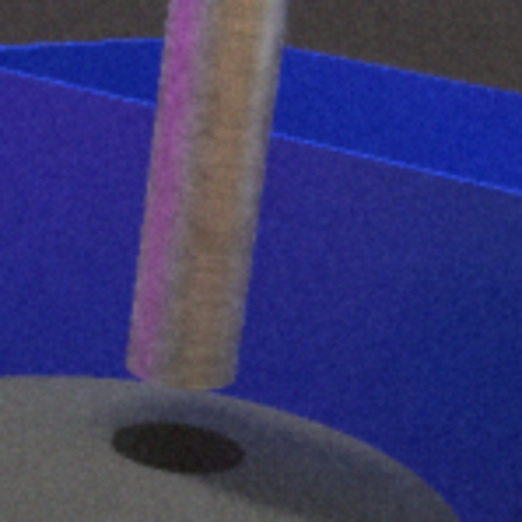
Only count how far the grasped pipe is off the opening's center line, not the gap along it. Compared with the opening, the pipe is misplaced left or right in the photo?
Left
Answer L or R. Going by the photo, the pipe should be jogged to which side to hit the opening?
R
